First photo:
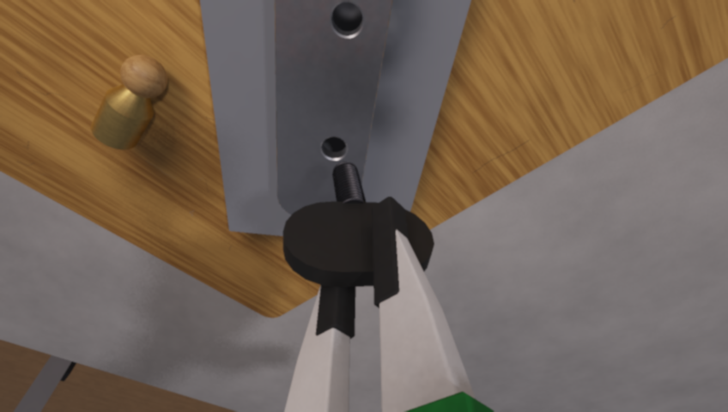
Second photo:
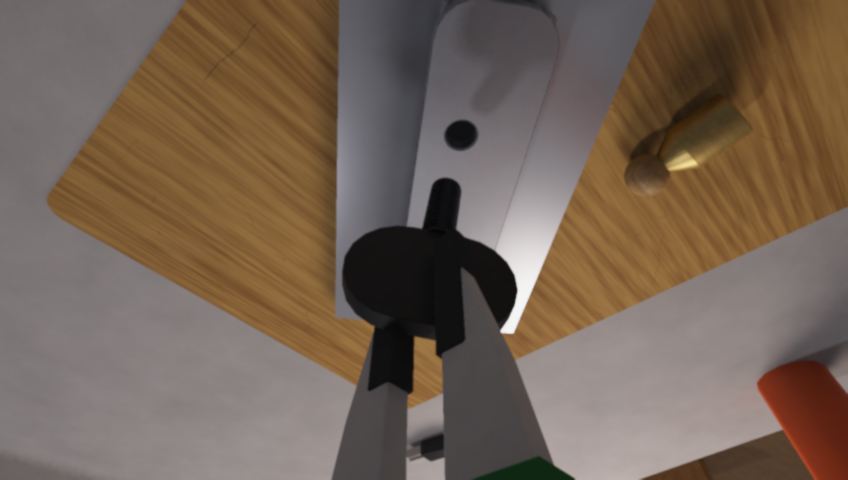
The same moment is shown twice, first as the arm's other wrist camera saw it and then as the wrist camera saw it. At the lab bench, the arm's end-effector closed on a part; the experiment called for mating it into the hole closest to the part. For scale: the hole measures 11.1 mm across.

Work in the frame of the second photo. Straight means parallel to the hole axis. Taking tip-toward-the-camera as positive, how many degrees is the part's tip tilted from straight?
2 degrees
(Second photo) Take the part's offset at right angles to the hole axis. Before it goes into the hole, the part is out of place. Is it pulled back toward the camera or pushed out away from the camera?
Pushed out
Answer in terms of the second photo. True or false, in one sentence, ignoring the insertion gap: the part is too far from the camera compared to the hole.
True, it is too far from the camera.
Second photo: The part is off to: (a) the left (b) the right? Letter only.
a
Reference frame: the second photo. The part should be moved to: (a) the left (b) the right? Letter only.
b
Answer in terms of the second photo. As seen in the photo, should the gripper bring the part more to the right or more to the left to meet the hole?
It should bring it more to the right.
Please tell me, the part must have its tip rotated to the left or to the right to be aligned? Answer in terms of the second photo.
To the left.
